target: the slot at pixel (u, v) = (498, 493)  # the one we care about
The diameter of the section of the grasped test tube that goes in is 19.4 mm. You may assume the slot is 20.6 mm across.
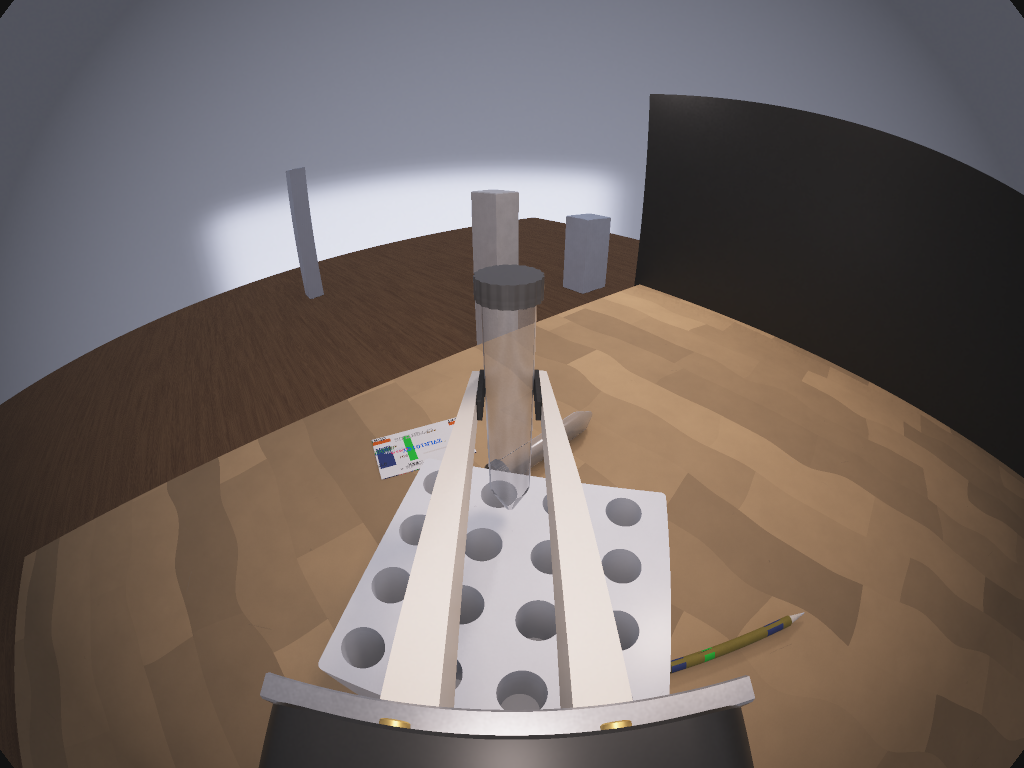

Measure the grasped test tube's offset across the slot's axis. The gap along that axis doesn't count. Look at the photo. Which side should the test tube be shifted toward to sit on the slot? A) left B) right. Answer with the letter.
A
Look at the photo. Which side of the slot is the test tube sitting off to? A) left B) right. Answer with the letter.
B
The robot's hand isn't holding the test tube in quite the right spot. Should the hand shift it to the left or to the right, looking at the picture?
It should shift it to the left.
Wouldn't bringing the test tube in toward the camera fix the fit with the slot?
No
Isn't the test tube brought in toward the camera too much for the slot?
Yes
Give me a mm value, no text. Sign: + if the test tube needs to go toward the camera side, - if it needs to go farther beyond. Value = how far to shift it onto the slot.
-16.6
